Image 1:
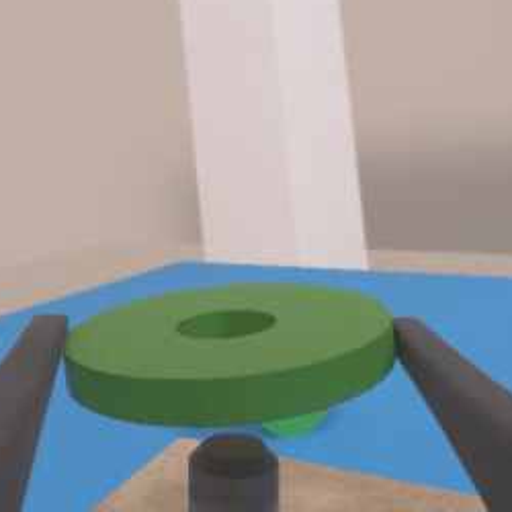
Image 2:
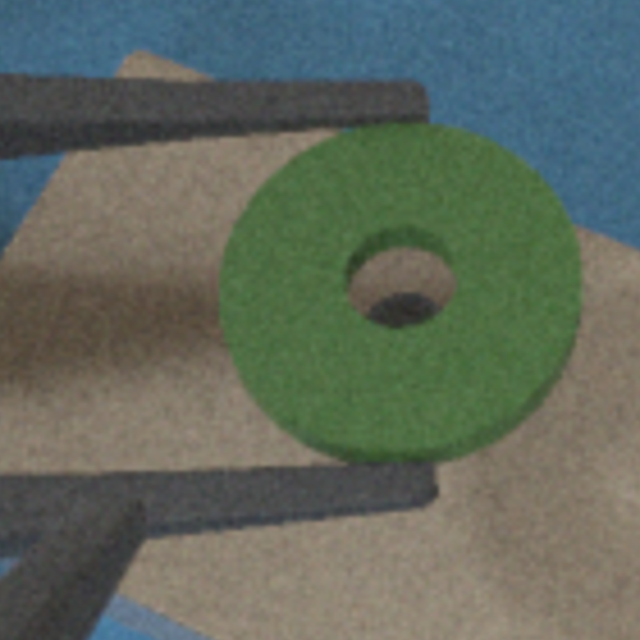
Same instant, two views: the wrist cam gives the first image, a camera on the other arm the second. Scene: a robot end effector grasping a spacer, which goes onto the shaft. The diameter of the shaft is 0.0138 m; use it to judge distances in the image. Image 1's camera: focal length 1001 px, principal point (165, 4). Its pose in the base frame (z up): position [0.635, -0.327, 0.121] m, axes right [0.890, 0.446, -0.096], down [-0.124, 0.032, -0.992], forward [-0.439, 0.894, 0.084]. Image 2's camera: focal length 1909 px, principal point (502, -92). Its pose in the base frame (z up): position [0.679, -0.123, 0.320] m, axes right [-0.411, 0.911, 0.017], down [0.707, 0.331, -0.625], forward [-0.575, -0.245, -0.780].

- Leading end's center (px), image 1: (229, 365)
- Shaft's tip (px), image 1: (233, 445)
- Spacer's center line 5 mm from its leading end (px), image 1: (226, 332)
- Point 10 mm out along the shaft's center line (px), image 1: (233, 379)
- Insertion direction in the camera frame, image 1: [0.00, 1.00, -0.03]
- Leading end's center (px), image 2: (403, 297)
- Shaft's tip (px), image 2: (404, 332)
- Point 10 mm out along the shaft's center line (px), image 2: (399, 306)
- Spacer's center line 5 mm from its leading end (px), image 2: (401, 280)
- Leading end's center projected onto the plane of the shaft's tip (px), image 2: (409, 328)
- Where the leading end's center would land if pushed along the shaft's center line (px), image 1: (229, 443)
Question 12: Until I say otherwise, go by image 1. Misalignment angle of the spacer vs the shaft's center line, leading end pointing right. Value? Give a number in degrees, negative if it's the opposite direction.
6
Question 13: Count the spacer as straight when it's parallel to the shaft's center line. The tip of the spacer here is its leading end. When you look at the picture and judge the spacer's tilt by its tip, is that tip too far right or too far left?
The tip is too far right.
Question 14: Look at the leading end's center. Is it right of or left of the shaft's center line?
Left
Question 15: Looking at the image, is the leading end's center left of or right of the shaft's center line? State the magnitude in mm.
Left, 0.6 mm
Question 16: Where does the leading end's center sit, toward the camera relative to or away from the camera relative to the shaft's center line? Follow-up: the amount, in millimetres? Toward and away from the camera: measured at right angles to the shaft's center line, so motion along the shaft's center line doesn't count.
Away, 0.7 mm
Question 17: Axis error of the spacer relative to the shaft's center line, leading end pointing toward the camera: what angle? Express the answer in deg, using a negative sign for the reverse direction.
0
